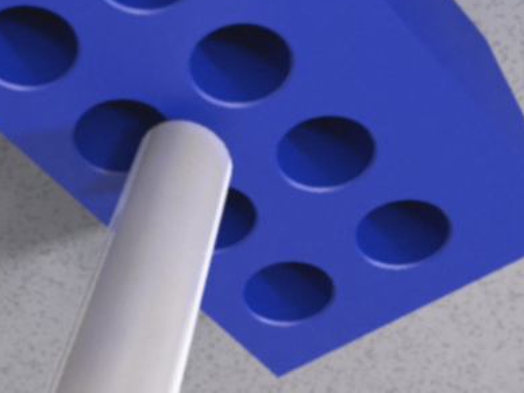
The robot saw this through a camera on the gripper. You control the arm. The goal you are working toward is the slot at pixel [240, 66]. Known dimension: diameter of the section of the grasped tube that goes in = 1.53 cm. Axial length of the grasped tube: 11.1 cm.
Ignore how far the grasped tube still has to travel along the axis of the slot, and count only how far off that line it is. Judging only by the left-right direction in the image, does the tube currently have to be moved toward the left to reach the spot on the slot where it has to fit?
No
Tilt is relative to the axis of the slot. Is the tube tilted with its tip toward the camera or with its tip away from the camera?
It's tilted 12° with its tip away from the camera.
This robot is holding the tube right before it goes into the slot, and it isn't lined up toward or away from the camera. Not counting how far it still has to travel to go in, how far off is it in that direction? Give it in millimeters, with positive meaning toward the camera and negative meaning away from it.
-14.9 mm
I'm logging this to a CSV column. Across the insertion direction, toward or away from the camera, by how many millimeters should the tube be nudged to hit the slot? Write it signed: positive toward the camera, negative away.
14.9
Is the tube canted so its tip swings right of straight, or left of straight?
Right
